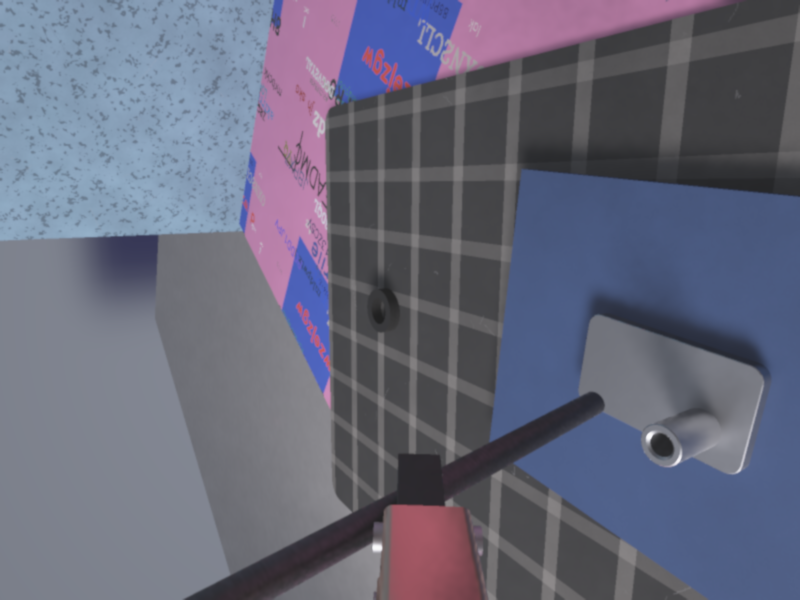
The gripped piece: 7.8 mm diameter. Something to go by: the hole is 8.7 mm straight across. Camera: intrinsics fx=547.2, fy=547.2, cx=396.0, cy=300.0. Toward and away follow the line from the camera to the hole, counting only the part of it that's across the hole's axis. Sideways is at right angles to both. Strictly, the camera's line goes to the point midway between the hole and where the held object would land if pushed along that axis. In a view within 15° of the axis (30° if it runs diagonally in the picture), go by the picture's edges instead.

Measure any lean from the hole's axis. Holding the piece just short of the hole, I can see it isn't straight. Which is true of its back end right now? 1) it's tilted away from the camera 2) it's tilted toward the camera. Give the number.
2

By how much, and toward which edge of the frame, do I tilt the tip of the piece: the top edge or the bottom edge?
6° toward the bottom edge

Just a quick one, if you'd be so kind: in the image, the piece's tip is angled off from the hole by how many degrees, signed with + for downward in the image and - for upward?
-6°

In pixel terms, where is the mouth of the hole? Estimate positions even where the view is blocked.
[660, 445]

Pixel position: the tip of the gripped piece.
[594, 402]

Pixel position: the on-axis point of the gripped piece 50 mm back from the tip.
[495, 456]

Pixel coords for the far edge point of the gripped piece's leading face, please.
[585, 406]

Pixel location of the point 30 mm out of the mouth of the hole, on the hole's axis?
[606, 468]

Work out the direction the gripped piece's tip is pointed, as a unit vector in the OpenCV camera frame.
[0.77, -0.18, 0.61]

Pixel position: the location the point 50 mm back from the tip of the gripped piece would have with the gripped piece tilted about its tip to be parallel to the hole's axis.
[481, 439]

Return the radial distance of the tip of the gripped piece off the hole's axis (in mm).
20.5 mm

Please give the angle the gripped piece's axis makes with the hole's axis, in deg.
7°
